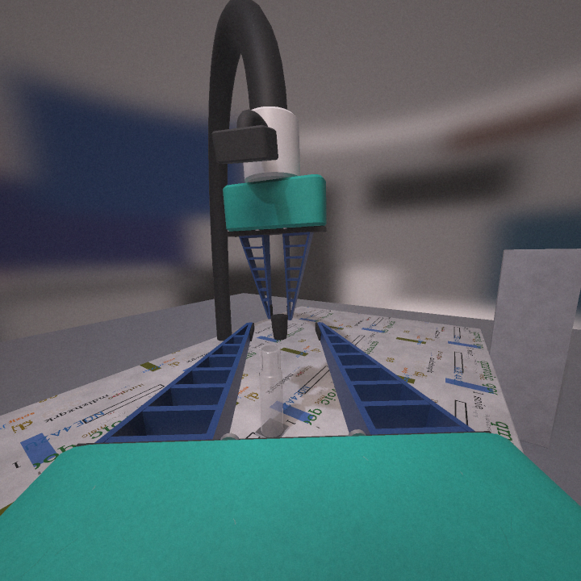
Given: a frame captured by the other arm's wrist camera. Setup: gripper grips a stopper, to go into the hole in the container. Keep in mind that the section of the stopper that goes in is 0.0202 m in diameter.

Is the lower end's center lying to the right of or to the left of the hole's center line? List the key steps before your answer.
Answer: Lower end at (280, 337), hole at (269, 348)
Gap along the axis ≈ 10.6 mm
Pushed straight in, it lands at (280, 345)
Its miss has a component of 10.7 px right
Scale that way ≈ 0.78 px/mm
Offset = 10.7 / 0.78 = 13.7 mm
Answer: right

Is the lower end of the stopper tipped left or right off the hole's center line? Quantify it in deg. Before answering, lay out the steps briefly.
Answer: Lower end at (280, 337)
20 mm back along its center line: (279, 323)
If it were straight, that would be at (280, 322)
The difference has a component of 0.5 px left
At about 0.78 px/mm, that's 0.5 / 0.78 = 0.6 mm
Its back end leans asin(0.6 / 20) = 2° that way, so its lower end points right
Answer: right, 2 deg

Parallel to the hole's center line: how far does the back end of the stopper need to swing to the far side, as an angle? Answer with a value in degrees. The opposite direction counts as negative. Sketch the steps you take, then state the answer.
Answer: If it were straight, the stopper would be seen about 70° from end-on
It's seen about 69° from end-on
Its back end leans 70 - 69 = 1° to the near side, so its lower end points to the far side
Answer: 1
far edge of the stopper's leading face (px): (280, 335)
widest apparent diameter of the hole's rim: 16 px
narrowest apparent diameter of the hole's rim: 6 px
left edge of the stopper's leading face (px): (273, 338)
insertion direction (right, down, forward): [0.01, 0.98, 0.18]
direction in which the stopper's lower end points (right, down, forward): [0.04, 0.98, 0.20]
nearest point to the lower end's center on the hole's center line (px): (269, 340)
